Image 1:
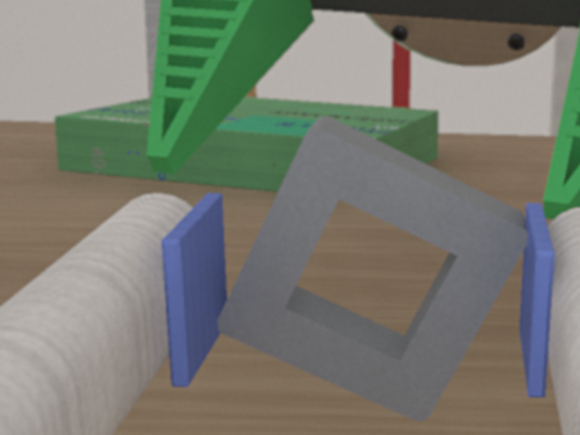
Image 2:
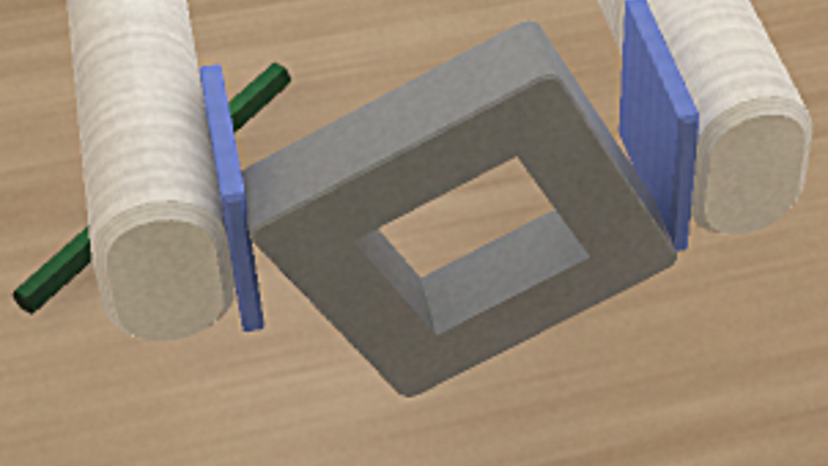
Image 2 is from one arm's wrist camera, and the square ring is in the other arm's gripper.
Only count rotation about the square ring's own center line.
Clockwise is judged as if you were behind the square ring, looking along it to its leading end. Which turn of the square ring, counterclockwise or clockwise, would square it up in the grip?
counterclockwise

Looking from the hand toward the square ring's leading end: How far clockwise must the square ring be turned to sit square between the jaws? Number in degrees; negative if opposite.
-25

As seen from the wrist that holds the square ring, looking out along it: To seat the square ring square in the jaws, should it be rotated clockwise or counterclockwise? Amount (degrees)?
counterclockwise, 25°
